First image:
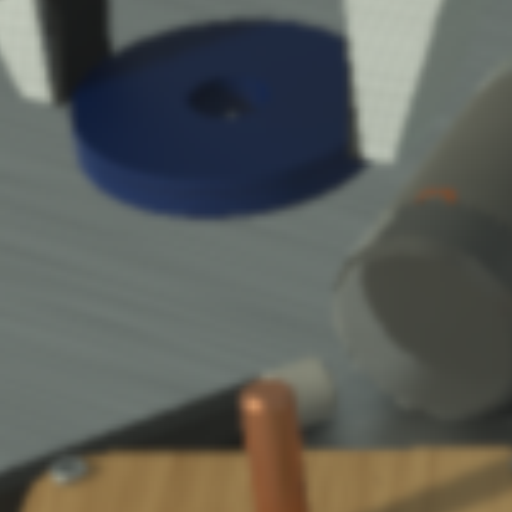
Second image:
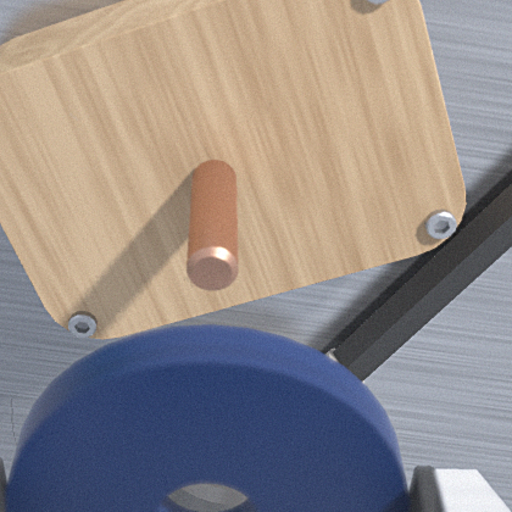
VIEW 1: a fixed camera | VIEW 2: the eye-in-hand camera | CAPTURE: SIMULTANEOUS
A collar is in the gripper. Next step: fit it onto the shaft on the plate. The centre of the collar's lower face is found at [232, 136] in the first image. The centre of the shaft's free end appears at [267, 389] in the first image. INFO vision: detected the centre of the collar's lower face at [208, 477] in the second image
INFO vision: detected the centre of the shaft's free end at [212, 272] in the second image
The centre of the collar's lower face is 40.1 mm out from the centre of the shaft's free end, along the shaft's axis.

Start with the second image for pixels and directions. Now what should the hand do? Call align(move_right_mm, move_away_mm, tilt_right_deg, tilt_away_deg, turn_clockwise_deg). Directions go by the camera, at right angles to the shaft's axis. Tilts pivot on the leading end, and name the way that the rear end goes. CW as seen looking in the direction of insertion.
align(0.0, 0.7, 0, 0, 0)
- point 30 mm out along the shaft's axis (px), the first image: [243, 200]
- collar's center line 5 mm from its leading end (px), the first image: [228, 102]
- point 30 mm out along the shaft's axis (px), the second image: [209, 417]
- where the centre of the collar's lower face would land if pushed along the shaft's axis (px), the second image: [212, 268]
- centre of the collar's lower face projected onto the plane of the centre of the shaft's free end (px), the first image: [264, 392]
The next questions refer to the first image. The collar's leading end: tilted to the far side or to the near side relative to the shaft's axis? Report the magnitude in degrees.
0°
